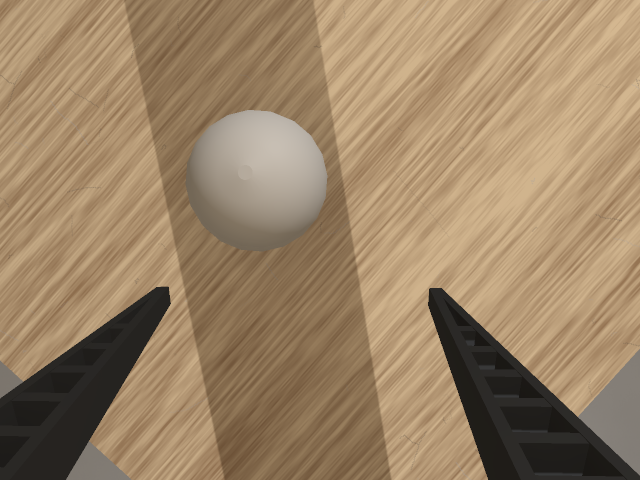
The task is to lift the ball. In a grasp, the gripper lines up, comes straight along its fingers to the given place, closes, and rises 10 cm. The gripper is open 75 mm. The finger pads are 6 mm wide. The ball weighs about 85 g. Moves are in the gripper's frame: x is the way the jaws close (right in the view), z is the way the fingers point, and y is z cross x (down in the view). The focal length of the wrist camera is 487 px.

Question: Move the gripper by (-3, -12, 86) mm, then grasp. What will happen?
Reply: A finger hits the ball on the way in.

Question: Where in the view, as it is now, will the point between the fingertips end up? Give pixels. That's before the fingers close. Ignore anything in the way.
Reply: (303, 184)
